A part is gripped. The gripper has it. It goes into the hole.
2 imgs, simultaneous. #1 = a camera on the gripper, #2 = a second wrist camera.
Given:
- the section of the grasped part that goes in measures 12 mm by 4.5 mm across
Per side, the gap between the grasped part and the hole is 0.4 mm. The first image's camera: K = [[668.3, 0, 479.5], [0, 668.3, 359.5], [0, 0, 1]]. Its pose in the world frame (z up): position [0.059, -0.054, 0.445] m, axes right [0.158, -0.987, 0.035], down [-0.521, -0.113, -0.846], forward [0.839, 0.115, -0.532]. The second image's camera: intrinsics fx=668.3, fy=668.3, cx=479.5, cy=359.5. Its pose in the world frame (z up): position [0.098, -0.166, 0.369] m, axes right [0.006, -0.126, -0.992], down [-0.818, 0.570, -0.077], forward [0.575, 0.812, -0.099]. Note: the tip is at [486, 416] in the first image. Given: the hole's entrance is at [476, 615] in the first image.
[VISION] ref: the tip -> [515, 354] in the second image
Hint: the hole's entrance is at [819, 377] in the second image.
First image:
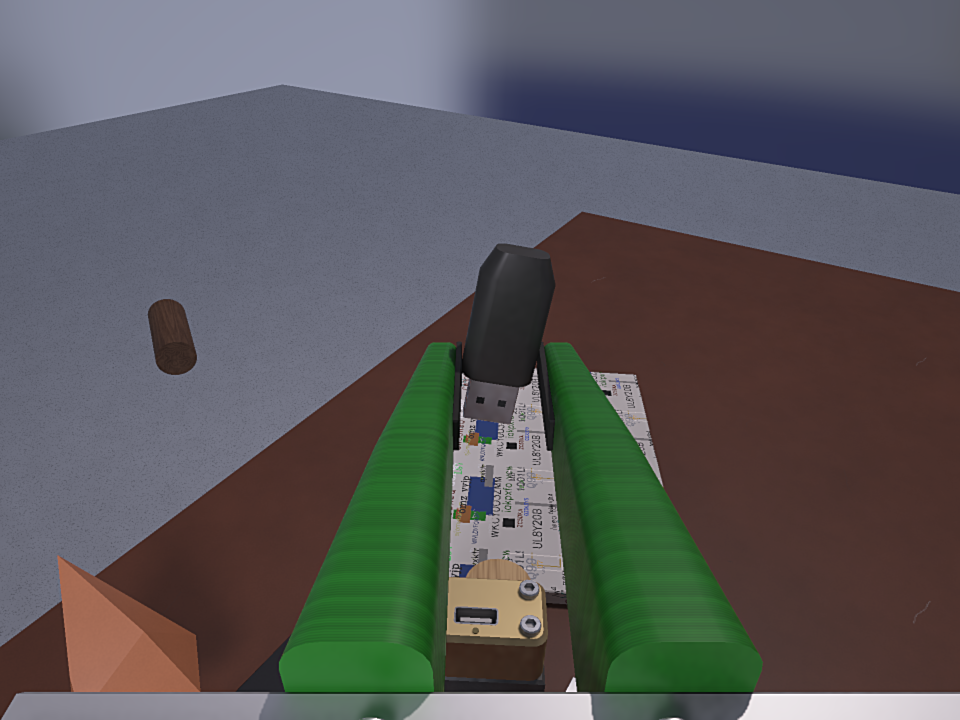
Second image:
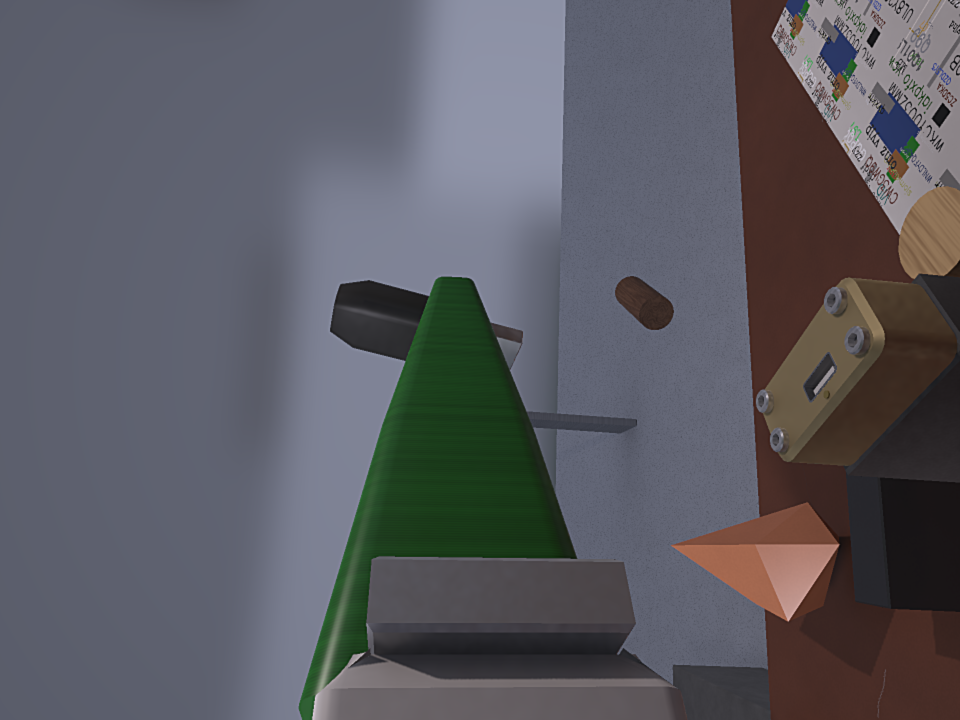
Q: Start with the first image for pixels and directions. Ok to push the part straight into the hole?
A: Not yet. Swing the part's back end 8.3° left and 5.6° toward the camera, pivoting on its tip. Then push it straight in.
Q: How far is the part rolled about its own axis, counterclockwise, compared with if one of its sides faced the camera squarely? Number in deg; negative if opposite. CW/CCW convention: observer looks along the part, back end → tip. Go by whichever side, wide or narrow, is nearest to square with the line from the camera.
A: +7.6
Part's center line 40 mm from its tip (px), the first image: [520, 265]
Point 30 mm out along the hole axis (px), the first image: [479, 548]
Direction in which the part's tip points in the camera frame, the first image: [-0.18, 0.88, 0.44]
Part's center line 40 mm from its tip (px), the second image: [349, 311]
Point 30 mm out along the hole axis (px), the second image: [704, 368]
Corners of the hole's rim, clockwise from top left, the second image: [828, 352], [836, 368], [810, 401], [803, 386]
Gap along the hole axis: 77.3 mm
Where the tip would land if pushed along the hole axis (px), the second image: [820, 378]
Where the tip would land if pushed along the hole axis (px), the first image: [476, 616]
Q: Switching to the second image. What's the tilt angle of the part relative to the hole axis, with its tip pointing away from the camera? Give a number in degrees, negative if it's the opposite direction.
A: +2.3
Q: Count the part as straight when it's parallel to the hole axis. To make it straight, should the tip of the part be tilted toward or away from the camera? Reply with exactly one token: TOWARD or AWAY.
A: TOWARD
